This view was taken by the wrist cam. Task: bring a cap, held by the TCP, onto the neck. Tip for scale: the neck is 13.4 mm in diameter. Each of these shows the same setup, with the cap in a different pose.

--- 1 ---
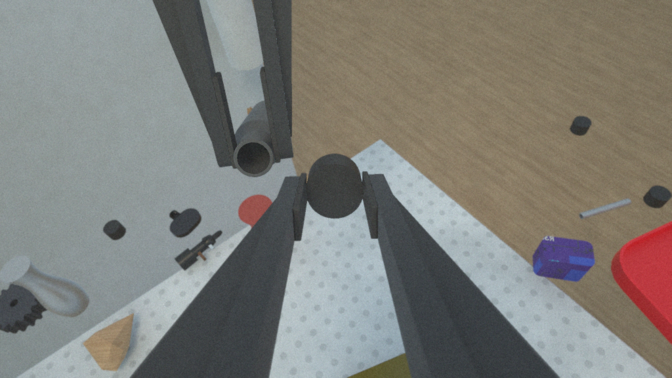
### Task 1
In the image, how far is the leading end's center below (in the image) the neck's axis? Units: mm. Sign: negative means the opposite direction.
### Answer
8
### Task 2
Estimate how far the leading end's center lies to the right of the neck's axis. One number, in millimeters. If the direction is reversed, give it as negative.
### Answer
27
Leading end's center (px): (334, 178)
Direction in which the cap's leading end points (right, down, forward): [-0.01, -0.32, 0.95]

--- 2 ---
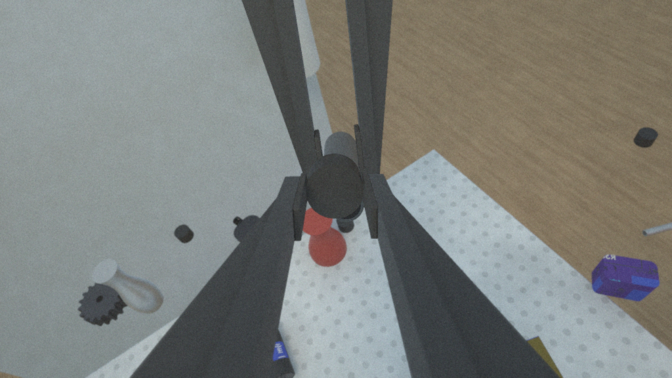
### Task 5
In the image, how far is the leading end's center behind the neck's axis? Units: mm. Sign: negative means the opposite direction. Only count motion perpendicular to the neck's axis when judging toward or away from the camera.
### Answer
-14
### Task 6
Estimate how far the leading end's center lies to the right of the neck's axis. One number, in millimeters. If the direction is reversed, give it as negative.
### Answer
-4
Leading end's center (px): (334, 178)
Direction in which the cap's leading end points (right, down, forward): [-0.01, -0.32, 0.95]

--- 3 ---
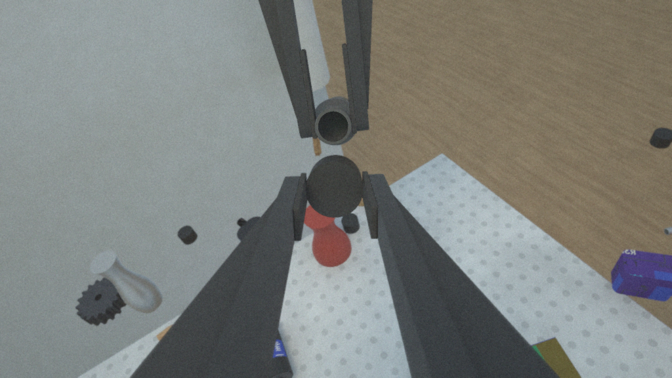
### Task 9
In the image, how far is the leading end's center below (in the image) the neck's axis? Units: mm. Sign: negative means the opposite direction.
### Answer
18
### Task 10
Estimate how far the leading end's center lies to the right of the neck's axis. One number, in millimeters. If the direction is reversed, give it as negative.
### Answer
1
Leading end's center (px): (335, 180)
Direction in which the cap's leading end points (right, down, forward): [0.03, -0.23, 0.97]

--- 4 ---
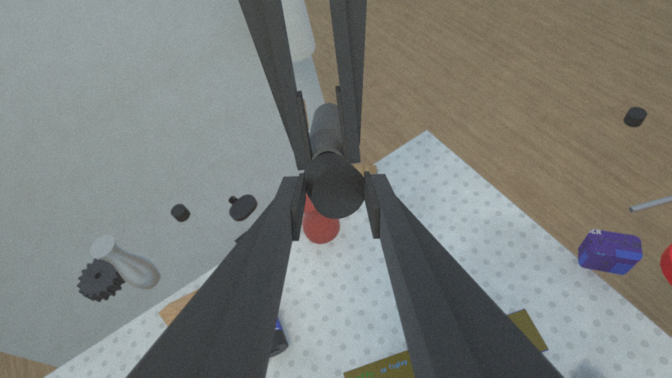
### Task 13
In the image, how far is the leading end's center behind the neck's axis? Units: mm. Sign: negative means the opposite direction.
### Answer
-2
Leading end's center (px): (327, 178)
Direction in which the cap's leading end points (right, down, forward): [-0.29, -0.36, 0.89]

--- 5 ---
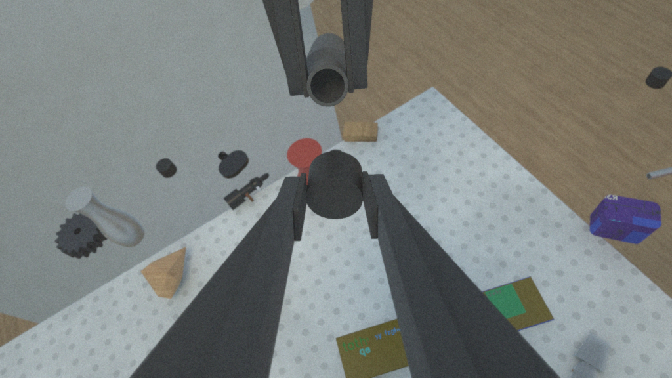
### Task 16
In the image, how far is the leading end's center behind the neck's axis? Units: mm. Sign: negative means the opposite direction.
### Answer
28
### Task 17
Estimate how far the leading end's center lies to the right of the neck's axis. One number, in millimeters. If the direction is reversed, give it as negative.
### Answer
2
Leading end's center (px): (335, 171)
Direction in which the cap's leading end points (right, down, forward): [0.03, -0.67, 0.74]

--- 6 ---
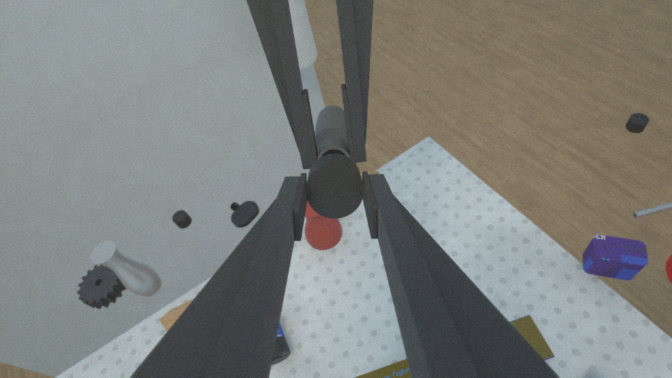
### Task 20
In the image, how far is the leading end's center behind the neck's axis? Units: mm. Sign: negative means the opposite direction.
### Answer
0
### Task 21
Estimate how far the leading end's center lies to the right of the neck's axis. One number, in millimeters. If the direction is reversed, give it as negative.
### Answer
0
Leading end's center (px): (334, 178)
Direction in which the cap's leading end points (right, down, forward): [-0.01, -0.32, 0.95]

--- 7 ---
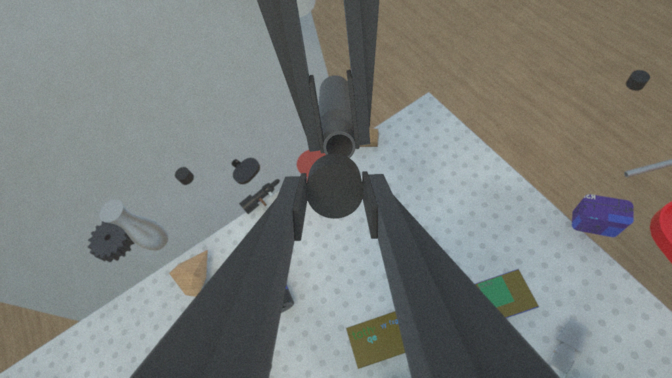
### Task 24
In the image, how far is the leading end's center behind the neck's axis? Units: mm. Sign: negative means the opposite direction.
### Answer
0
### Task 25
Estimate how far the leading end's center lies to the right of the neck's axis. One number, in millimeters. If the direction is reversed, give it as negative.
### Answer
-3
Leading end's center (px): (334, 178)
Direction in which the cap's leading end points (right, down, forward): [-0.01, -0.32, 0.95]

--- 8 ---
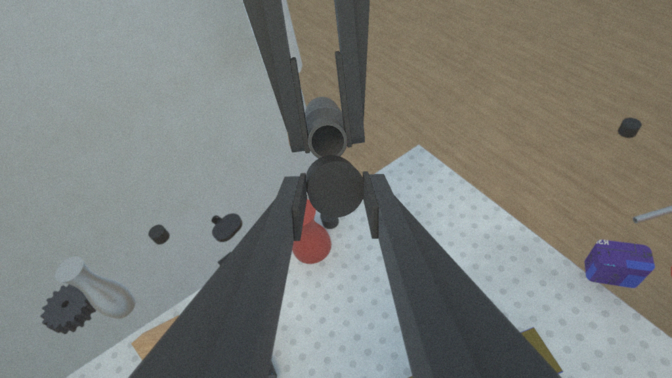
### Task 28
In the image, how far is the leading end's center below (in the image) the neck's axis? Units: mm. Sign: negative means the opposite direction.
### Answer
14
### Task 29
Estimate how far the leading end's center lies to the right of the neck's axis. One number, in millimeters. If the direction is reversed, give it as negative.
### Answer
1
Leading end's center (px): (331, 180)
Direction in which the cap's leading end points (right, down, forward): [-0.13, -0.22, 0.97]
